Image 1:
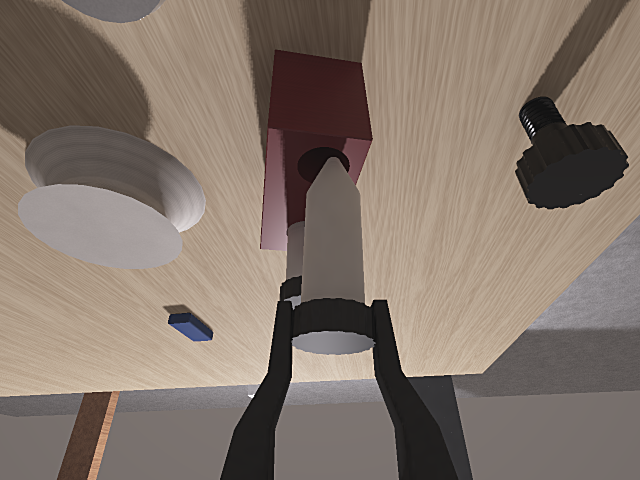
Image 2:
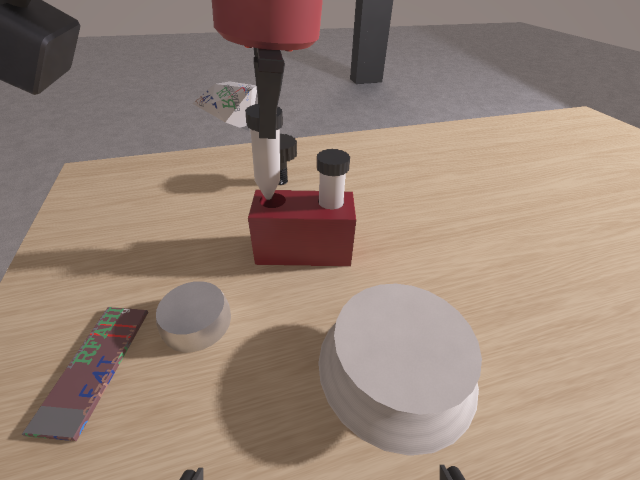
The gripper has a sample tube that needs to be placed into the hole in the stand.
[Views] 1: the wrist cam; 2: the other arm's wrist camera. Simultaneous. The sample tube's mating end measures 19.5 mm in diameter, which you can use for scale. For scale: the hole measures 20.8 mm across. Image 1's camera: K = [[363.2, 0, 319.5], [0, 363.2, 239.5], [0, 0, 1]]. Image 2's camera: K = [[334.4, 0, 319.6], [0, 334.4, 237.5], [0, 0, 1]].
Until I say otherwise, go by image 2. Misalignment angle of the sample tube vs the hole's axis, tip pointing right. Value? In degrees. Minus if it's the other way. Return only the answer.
-2
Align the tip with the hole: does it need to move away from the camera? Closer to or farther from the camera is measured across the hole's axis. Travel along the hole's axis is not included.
no
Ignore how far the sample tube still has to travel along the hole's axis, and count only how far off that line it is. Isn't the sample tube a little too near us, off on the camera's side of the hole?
No
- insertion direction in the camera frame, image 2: [-0.02, 0.75, 0.66]
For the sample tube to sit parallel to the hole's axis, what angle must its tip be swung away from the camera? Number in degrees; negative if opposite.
-2
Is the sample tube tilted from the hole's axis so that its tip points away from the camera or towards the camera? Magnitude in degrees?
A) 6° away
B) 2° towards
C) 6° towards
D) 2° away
D
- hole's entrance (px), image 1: [323, 167]
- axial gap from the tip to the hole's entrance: 0.3 mm
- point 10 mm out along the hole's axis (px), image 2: [271, 189]
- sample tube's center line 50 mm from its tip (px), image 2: [265, 139]
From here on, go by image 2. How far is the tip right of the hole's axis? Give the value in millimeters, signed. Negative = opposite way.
-3.3
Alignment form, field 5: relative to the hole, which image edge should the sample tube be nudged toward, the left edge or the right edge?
Right edge
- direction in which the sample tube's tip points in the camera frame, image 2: [-0.07, 0.73, 0.68]
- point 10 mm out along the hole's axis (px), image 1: [324, 186]
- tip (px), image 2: [268, 197]
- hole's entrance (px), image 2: [272, 200]
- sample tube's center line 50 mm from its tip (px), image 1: [332, 278]
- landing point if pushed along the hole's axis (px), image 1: [333, 160]
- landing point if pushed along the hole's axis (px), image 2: [268, 197]
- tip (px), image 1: [333, 161]
